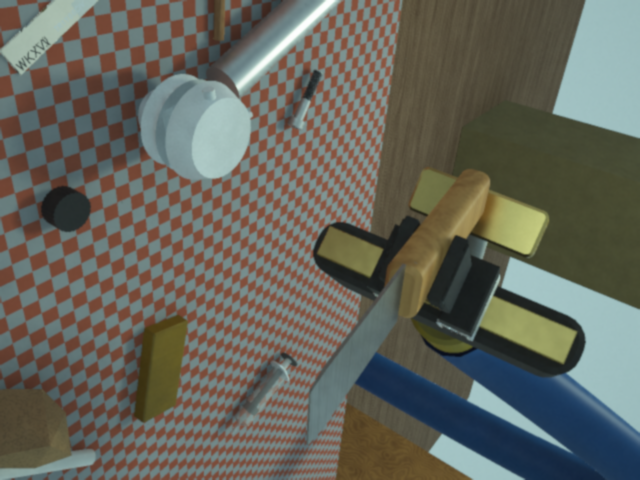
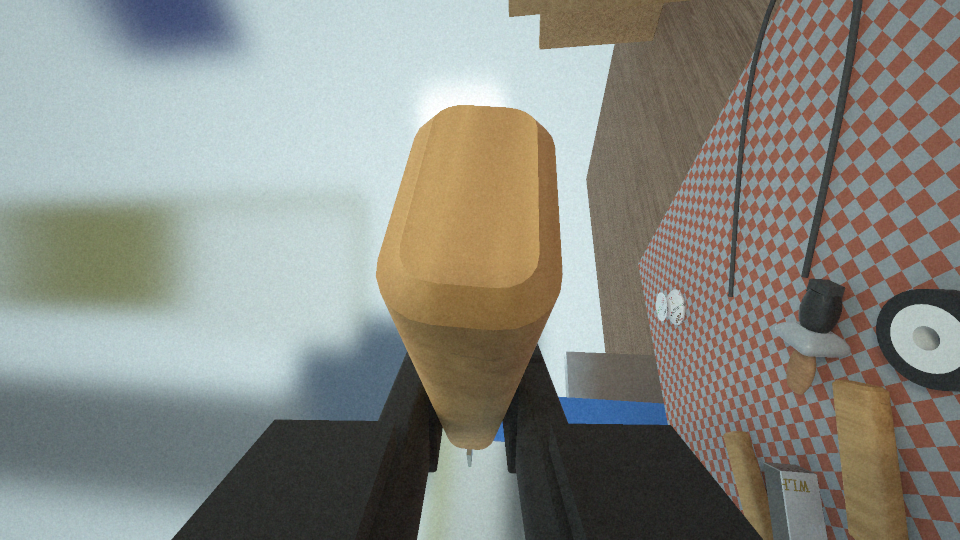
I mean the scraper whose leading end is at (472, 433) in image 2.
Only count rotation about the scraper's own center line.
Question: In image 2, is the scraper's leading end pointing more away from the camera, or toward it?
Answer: away
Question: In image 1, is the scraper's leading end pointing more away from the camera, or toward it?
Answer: toward
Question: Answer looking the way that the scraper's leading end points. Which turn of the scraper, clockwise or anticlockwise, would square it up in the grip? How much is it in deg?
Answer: anticlockwise, 4°
